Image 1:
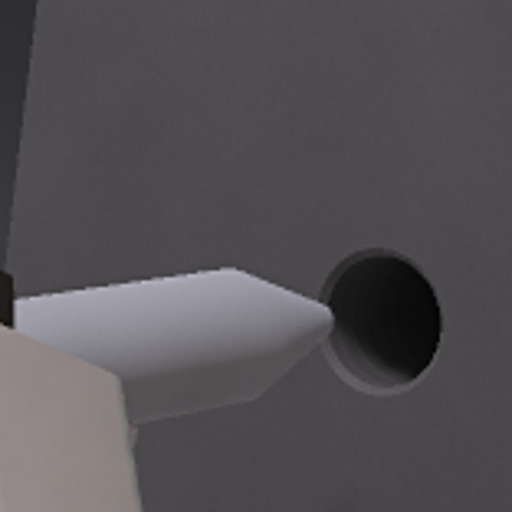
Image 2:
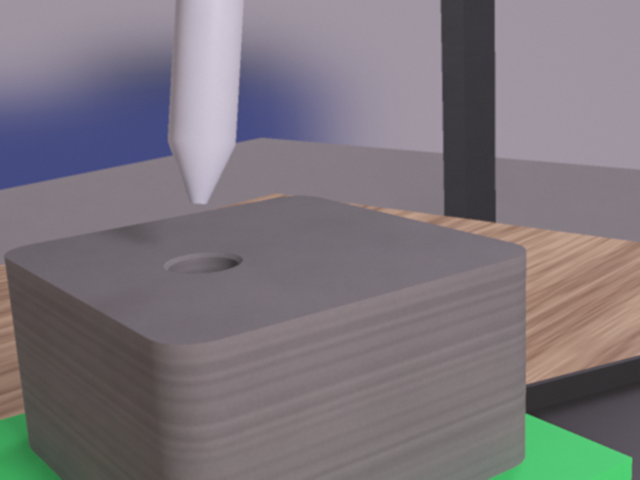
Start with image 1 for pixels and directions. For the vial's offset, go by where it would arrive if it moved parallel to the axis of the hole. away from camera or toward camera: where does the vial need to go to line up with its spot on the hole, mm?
away from camera, 1.6 mm

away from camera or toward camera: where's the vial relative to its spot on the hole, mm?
toward camera, 1.6 mm

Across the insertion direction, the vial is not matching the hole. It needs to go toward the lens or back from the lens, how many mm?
Back from the lens, 1.6 mm.

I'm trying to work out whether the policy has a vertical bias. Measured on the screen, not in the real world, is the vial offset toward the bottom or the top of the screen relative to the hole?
Top

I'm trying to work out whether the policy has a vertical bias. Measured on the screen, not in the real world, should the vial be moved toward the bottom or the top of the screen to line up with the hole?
Bottom

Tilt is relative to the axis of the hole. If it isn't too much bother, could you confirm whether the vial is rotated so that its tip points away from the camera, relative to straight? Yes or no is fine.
No

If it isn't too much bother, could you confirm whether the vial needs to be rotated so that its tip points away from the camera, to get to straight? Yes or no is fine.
Yes
